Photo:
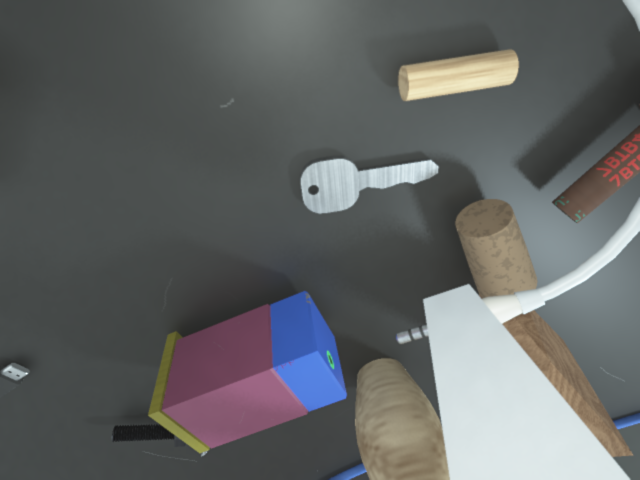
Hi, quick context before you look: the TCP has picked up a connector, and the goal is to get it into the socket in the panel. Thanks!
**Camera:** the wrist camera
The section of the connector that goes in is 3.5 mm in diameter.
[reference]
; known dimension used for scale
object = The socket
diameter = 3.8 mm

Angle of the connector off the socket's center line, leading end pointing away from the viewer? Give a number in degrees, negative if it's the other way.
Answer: 10
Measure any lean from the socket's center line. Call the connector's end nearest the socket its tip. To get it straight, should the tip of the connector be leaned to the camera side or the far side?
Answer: Lean it 10° to the camera side.
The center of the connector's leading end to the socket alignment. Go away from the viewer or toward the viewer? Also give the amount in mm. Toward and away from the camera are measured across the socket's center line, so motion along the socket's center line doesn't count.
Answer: Away, 26.1 mm
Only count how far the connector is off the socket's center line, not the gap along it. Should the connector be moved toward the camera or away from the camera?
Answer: away from the camera
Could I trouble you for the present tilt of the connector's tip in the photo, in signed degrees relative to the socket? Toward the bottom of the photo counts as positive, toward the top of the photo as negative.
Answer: -4°
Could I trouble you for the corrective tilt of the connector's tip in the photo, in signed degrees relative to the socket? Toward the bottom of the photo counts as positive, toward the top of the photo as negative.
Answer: +4°
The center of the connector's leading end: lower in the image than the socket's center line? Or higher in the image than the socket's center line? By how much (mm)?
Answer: Lower, 1.3 mm
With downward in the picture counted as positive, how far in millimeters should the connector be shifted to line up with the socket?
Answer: -1.3 mm
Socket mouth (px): x=330, y=359
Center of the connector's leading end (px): x=397, y=339
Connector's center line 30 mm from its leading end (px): x=494, y=310
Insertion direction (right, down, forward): [-0.92, 0.38, 0.11]
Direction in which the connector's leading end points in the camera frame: [-0.88, 0.36, 0.30]
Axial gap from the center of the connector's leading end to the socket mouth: 27.6 mm
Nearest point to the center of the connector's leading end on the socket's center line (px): x=397, y=334
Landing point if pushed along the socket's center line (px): x=316, y=368
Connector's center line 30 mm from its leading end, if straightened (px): x=489, y=304
